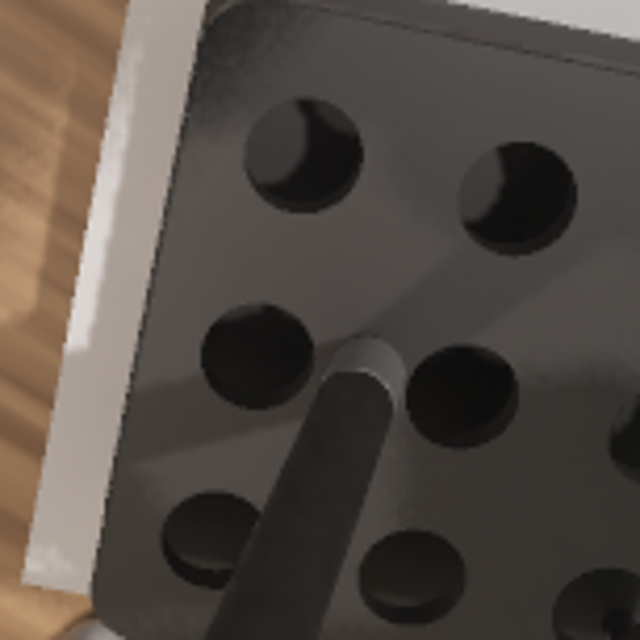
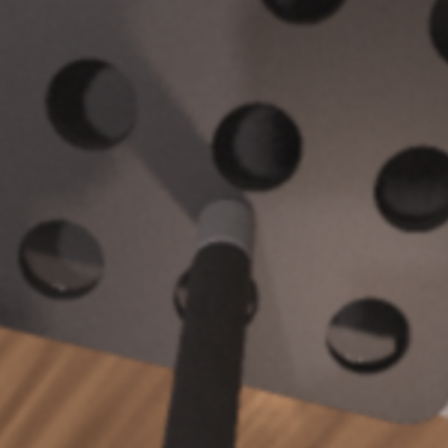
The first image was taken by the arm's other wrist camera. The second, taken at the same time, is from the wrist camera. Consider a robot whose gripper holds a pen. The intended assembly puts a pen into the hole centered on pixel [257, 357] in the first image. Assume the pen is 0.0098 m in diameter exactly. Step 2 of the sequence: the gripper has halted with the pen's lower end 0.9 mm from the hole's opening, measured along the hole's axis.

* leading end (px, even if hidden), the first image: (368, 369)
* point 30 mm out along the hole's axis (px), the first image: (259, 451)
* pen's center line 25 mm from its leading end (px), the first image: (339, 442)
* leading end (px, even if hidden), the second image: (227, 222)
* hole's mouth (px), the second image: (216, 299)
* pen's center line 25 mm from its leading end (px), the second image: (216, 309)
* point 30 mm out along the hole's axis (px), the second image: (207, 377)
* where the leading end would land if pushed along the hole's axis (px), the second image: (227, 220)
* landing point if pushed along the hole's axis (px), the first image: (368, 367)

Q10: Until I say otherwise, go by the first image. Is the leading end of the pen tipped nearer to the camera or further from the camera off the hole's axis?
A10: further

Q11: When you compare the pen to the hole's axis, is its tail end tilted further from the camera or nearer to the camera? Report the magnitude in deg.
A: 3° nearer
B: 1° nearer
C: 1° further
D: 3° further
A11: A

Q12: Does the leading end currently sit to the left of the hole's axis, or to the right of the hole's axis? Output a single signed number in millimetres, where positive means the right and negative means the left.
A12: 14.3

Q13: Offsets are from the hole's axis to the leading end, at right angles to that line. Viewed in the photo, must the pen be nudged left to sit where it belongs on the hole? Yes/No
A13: Yes

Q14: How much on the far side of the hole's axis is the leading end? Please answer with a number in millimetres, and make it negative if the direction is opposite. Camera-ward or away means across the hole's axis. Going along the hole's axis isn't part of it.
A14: 3.1

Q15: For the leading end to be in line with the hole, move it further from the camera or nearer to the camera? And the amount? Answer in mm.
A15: 3.1 mm nearer
